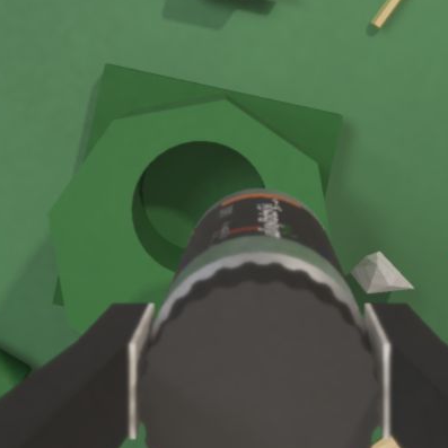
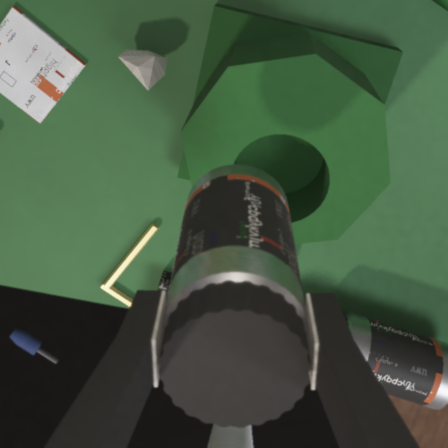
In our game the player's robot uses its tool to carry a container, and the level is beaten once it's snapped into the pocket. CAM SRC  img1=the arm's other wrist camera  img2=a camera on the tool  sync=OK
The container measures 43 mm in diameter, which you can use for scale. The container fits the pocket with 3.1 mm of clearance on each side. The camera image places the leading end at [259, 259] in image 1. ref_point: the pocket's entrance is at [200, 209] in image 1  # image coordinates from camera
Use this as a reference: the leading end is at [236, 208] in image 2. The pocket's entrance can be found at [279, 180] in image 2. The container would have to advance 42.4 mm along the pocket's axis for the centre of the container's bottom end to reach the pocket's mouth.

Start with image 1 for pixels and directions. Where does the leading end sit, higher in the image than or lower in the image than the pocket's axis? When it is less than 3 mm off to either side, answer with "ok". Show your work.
Leading end at [259, 259], pocket at [200, 209]
Gap along the axis ≈ 42.4 mm
Pushed straight in, it lands at [252, 225]
Its miss has a component of 17.2 px down in the image
Scale that way ≈ 2.77 px/mm
Offset = 17.2 / 2.77 = 6.2 mm
=> lower
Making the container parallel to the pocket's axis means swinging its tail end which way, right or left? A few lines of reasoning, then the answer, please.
Leading end at [259, 259]
50 mm back along its center line: [259, 320]
If it were straight, that would be at [272, 322]
The difference has a component of 13.2 px left
At about 4.45 px/mm, that's 13.2 / 4.45 = 3.0 mm
Its tail end leans asin(3.0 / 50) = 3° that way, so its leading end points right
=> right
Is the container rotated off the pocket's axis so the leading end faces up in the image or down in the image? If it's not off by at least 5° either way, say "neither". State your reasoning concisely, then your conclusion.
Leading end at [259, 259]
50 mm back along its center line: [259, 320]
If it were straight, that would be at [272, 322]
The difference has a component of 2.7 px up in the image
At about 4.44 px/mm, that's 2.7 / 4.44 = 0.6 mm
Its tail end leans asin(0.6 / 50) = 1° that way, so its leading end points down in the image
=> neither
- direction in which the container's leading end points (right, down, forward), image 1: [0.00, 0.00, 1.00]
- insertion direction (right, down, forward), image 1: [-0.06, -0.01, 1.00]
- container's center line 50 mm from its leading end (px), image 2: [235, 282]
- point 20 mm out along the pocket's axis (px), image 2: [280, 199]
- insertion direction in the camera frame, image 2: [0.07, -0.34, 0.94]
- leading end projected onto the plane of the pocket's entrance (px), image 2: [242, 167]
